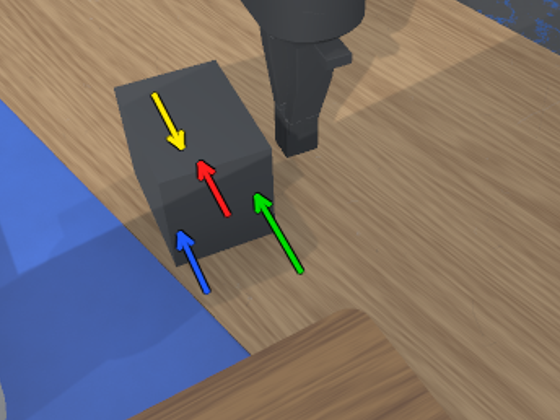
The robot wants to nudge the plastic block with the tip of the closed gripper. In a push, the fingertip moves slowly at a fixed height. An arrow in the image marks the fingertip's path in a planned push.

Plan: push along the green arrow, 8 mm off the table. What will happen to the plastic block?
It slides, and turns counterclockwise by about 30° (seen from above).
